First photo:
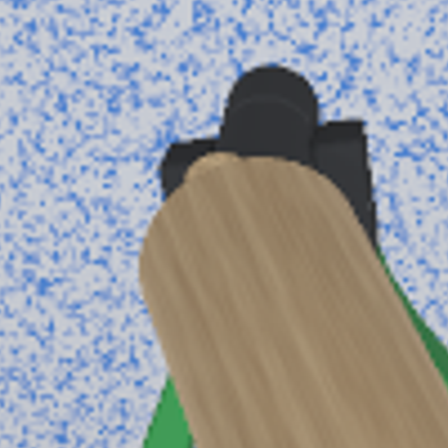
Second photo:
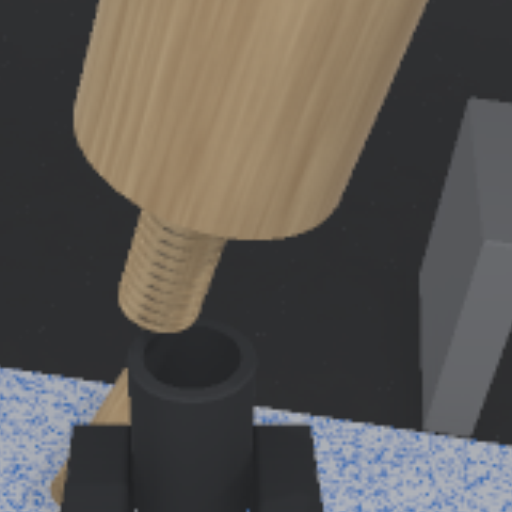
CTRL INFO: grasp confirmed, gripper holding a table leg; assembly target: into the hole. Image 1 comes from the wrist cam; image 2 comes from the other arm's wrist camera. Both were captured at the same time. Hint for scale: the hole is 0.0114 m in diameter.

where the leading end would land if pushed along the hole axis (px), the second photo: (158, 326)
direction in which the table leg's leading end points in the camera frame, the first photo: [-0.26, -0.61, 0.75]
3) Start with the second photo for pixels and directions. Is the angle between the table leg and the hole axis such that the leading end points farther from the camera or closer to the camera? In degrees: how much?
farther, 6 deg
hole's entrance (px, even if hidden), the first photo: (255, 211)
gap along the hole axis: 3.2 mm
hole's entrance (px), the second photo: (191, 356)
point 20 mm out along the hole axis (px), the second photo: (191, 205)
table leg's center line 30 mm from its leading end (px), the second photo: (232, 81)
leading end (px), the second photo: (157, 304)
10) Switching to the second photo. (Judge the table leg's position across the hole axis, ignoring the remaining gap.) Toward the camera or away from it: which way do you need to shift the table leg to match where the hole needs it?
Toward
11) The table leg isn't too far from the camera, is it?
Yes, it is.
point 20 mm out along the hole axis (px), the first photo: (244, 273)
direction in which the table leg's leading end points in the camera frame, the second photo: [-0.26, 0.61, 0.75]
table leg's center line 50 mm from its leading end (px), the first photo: (304, 382)
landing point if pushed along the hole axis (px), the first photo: (219, 176)
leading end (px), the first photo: (217, 185)
